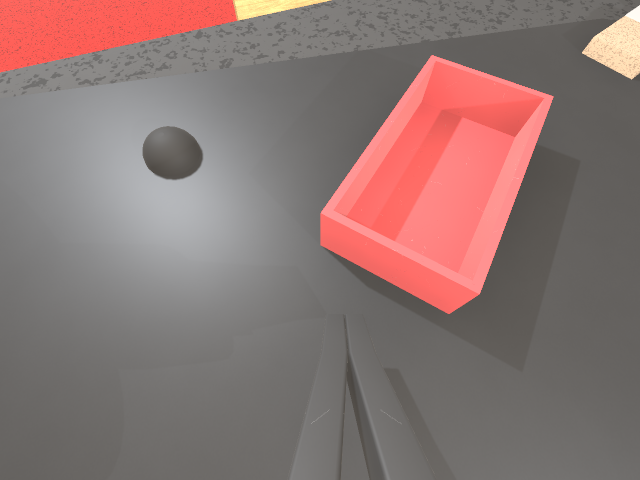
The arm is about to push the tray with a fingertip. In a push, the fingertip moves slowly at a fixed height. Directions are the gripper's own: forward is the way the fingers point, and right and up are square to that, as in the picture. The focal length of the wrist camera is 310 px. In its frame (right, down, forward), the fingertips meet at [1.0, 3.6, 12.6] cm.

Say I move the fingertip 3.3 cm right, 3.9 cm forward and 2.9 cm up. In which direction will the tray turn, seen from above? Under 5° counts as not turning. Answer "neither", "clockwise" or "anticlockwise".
neither
